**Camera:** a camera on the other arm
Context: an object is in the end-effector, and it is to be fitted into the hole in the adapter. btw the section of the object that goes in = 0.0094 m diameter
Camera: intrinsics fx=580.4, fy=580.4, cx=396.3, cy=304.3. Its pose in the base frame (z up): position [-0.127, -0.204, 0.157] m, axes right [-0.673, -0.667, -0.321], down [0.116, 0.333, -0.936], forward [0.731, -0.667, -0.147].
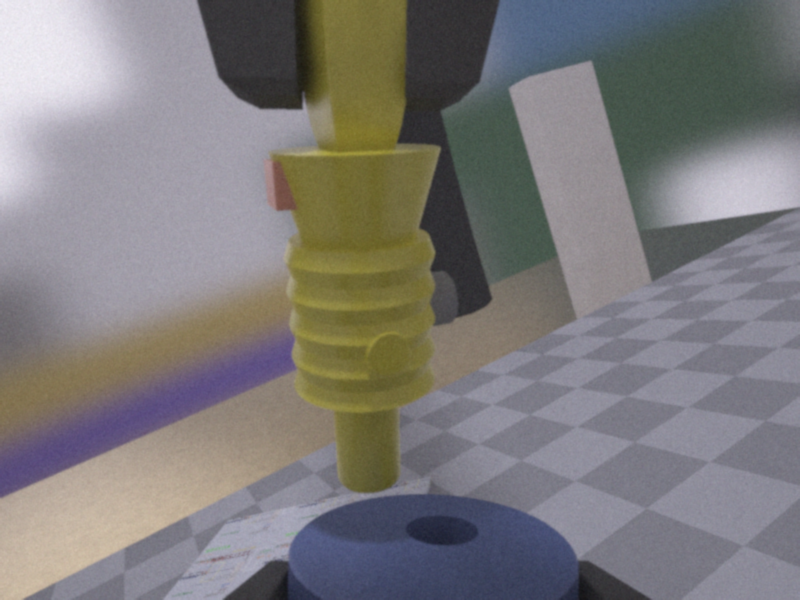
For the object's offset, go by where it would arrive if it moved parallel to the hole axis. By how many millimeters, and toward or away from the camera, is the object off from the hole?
1 mm away from the camera.
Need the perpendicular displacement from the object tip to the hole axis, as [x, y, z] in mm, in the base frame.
[-8.4, -6.1, -3.4]
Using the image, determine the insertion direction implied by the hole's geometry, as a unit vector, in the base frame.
[0.14, 0.32, -0.94]
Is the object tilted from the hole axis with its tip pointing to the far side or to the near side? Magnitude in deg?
far side, 17.3°
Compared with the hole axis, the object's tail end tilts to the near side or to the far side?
near side
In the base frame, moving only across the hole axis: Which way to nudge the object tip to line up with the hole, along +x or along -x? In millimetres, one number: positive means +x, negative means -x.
-8
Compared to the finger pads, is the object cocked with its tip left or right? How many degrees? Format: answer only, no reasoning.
right, 2.1°
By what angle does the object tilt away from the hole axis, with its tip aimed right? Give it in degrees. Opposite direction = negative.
1.5
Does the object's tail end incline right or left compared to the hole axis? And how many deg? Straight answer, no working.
left, 1.5°
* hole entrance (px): (441, 529)
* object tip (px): (369, 475)
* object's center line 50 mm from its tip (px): (354, 124)
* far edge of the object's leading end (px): (371, 458)
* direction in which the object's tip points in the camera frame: [0.02, 0.95, 0.32]
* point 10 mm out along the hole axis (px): (442, 461)
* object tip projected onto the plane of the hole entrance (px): (369, 524)
